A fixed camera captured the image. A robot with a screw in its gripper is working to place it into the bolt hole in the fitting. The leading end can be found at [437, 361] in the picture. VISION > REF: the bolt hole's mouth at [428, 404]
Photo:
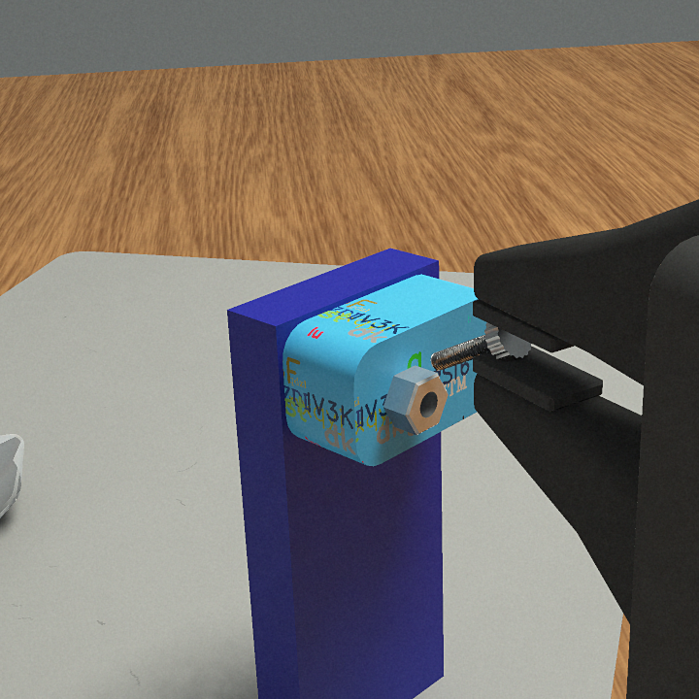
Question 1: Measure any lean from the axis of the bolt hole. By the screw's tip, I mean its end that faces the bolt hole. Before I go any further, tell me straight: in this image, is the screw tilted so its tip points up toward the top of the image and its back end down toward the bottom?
No

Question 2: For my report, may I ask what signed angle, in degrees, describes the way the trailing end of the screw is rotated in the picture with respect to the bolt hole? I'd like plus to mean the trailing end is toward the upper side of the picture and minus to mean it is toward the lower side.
+25.1°
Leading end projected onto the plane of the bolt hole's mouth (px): [433, 360]

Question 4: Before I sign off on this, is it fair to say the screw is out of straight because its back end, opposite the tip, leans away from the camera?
No

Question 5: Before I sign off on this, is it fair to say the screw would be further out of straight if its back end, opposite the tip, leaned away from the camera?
No

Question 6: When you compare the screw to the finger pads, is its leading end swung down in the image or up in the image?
Down

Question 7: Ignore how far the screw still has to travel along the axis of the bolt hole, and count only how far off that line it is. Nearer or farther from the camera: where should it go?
farther

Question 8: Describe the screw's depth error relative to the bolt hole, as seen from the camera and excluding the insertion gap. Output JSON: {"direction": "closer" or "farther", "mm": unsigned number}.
{"direction": "closer", "mm": 2.7}
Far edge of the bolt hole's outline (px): [436, 407]
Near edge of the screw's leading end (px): [429, 360]
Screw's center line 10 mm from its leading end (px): [481, 346]
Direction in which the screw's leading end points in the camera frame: [-0.61, 0.24, 0.75]
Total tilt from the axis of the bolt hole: 29.4 deg
